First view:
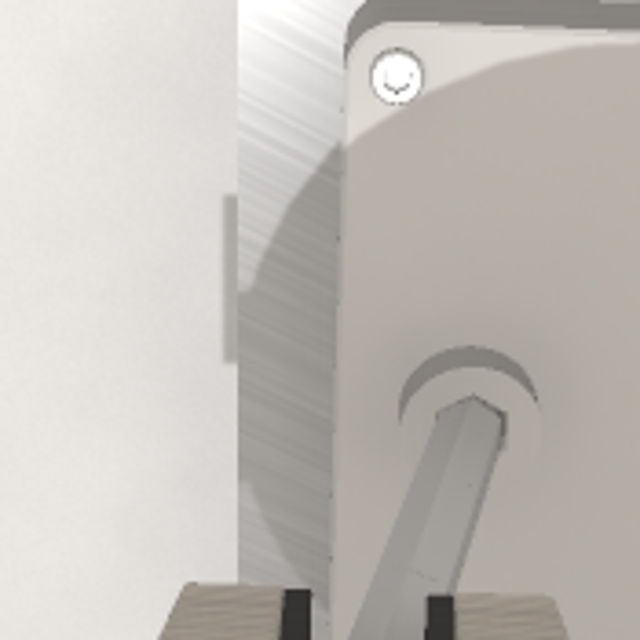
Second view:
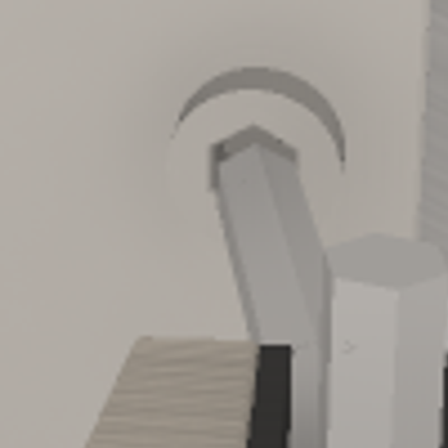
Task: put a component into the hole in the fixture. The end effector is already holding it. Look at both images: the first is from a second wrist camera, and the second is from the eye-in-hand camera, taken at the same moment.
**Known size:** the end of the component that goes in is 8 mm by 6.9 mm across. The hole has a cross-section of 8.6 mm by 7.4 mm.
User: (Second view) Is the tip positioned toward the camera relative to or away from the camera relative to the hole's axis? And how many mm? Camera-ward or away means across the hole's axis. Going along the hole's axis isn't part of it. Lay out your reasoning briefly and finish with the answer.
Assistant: The second view: tip at [254, 181], hole at [253, 171]
The first view: tip at [470, 429], hole at [471, 432]
Let g be the gap along the axis, d the offset away from the second view's camera, and s the offset to the right in the second view
s ≈ 0.3 mm
In the second view it looks 0.9 mm out along the axis: 0.4 g + 0.92 d = 0.9
In the first view it looks -0.3 mm out along the axis: 0.44 g - 0.83 d - 0.34 s = -0.3
Solving: g = 0.8 mm, d = 0.6 mm
=> 0.6 mm away
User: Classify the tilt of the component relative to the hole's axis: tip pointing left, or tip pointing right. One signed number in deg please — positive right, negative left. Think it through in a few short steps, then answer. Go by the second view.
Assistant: Tip at [254, 181]
30 mm back along its center line: [298, 332]
If it were straight, that would be at [218, 332]
The difference has a component of 77.7 px right
At about 12.83 px/mm, that's 77.7 / 12.83 = 6.1 mm
Its back end leans asin(6.1 / 30) = 12° that way, so its tip points left
=> -12
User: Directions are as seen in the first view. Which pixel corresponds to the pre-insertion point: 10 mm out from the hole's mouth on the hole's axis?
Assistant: [476, 472]
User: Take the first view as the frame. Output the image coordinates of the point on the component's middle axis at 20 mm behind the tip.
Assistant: [441, 511]
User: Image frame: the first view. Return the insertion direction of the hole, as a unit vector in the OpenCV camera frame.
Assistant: [-0.04, -0.44, 0.90]
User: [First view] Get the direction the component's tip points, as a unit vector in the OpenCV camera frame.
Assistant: [0.16, -0.43, 0.89]
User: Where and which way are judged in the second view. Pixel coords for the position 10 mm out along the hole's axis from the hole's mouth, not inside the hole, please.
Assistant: [242, 216]
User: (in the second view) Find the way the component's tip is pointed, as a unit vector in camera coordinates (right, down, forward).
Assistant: [-0.20, -0.39, 0.90]
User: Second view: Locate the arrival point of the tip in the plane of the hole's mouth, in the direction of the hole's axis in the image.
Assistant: [255, 178]
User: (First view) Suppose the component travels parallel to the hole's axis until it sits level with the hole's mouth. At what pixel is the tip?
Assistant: [469, 426]
